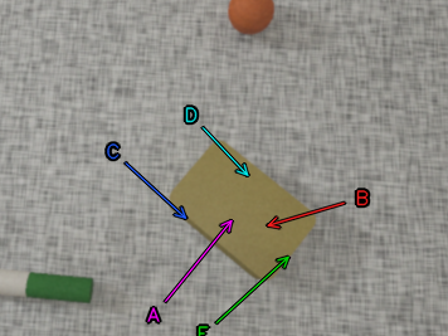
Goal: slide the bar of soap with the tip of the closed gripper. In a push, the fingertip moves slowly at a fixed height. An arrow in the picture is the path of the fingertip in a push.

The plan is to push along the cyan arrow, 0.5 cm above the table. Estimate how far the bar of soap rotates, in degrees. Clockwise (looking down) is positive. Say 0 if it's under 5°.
21
